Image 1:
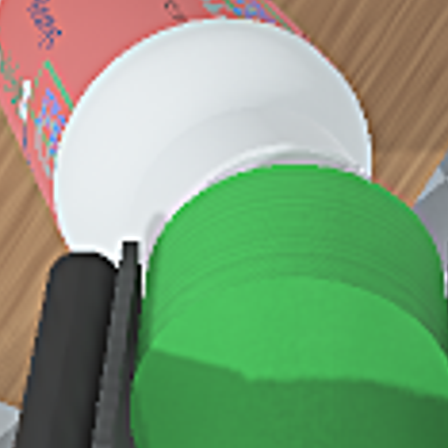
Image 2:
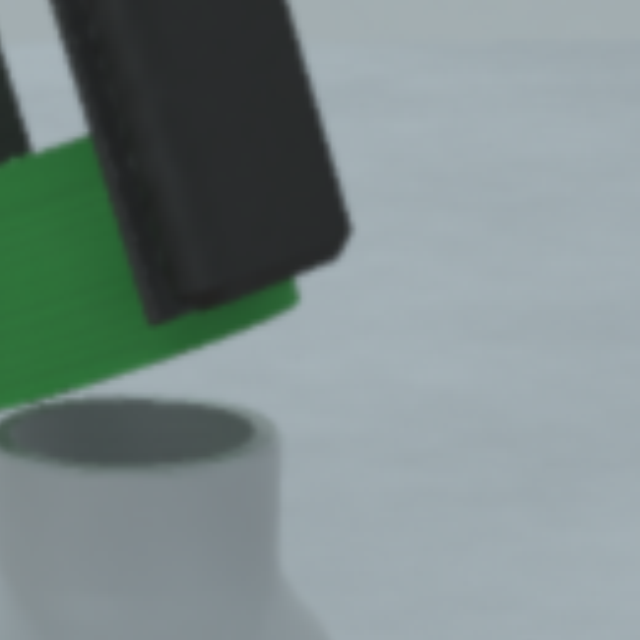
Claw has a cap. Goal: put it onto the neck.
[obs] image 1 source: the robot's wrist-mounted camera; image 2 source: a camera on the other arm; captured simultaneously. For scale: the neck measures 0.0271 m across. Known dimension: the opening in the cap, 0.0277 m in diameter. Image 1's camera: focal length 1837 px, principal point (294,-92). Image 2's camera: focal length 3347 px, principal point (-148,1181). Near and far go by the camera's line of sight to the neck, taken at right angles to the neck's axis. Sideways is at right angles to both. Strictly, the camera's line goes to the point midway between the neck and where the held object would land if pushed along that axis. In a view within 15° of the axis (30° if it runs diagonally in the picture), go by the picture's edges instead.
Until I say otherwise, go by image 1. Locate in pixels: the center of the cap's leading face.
(294,290)
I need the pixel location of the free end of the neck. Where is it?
(275,262)
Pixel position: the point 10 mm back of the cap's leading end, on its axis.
(294,350)
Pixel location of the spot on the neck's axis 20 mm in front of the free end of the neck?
(339,354)
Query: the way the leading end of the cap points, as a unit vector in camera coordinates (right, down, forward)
[0.00, -0.41, 0.91]
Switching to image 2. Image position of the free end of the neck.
(132,431)
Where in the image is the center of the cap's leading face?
(133,358)
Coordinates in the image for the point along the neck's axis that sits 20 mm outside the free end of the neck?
(134,206)
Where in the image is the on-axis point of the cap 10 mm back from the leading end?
(99,249)
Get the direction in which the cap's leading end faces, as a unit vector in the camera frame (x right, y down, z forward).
[0.32, 0.91, 0.27]
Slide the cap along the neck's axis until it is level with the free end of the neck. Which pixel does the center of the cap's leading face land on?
(132,431)
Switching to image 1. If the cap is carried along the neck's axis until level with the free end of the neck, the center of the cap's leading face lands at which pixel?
(275,261)
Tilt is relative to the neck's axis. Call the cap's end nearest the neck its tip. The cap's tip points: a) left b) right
b
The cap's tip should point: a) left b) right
a
